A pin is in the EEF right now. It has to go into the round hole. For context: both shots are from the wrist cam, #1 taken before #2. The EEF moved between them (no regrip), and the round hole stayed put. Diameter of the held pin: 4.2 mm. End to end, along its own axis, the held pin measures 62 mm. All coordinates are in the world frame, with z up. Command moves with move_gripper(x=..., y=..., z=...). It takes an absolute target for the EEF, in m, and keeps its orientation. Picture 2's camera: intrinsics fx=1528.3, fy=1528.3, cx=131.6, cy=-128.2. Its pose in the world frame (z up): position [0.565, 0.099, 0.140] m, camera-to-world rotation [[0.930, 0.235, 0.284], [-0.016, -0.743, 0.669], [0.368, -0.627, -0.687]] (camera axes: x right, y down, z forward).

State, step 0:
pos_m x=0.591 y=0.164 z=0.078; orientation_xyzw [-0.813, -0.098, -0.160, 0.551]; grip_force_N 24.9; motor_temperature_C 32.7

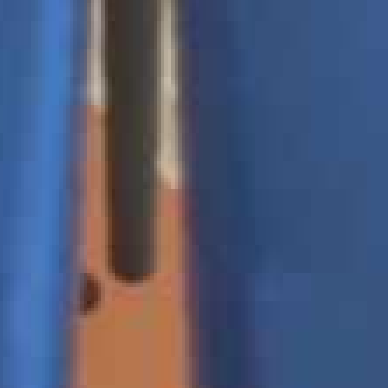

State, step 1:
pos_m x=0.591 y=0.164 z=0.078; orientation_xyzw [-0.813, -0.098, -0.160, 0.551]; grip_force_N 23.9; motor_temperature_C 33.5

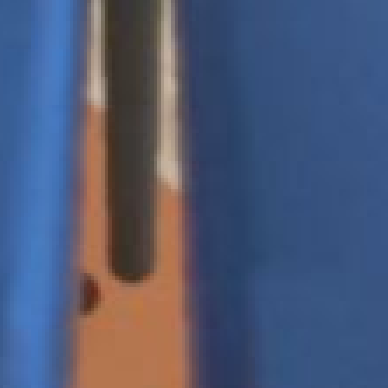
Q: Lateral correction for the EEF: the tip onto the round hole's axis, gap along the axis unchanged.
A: move_gripper(x=0.588, y=0.164, z=0.078)
